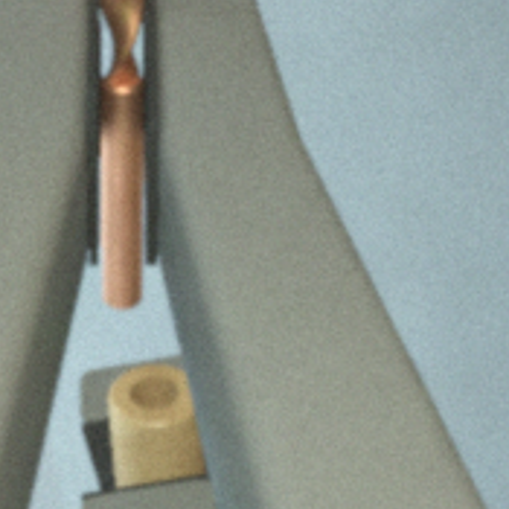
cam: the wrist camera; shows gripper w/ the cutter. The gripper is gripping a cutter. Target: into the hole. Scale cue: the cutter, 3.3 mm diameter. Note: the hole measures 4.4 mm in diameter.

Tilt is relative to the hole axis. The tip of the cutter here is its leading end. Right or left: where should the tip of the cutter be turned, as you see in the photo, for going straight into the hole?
right

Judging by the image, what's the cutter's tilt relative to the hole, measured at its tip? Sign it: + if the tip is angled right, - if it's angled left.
-4°

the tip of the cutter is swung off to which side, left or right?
left

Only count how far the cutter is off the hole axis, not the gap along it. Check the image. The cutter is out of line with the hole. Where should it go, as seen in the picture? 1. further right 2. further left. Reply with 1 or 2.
1

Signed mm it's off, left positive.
2.0 mm

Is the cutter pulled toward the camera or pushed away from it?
pulled

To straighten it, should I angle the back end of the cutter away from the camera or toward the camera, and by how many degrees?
Away from the camera, 3 degrees
